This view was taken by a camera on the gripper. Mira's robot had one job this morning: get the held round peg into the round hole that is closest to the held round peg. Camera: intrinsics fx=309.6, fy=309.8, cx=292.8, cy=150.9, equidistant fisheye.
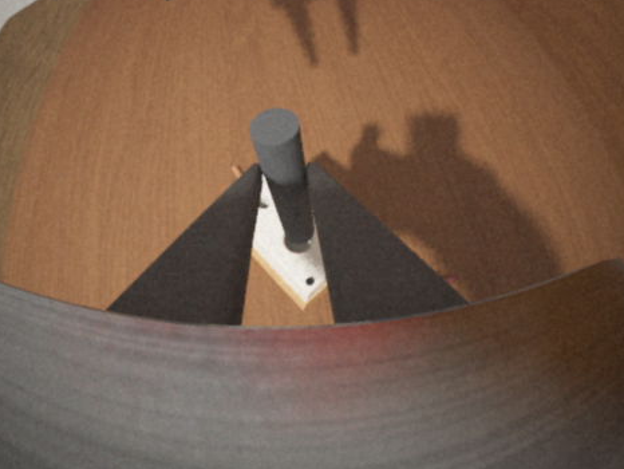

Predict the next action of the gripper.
Swing the held round peg's tail end 7.7 degrees to the right, pivoting on its tip. Then guide it straight in.
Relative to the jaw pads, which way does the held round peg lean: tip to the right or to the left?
Right
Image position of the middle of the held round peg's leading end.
[299, 230]
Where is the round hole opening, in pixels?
[298, 238]
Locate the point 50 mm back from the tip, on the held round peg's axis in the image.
[289, 190]
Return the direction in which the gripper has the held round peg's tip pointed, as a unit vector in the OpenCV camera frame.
[0.12, 0.62, 0.78]
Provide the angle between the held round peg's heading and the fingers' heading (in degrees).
55.5 degrees
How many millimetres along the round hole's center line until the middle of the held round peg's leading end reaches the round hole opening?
Can't tell exactly at this size: probably 9 to 32 mm. A closer look would help.
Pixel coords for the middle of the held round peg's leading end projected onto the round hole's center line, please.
[299, 230]
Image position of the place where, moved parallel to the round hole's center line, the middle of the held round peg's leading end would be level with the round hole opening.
[298, 238]
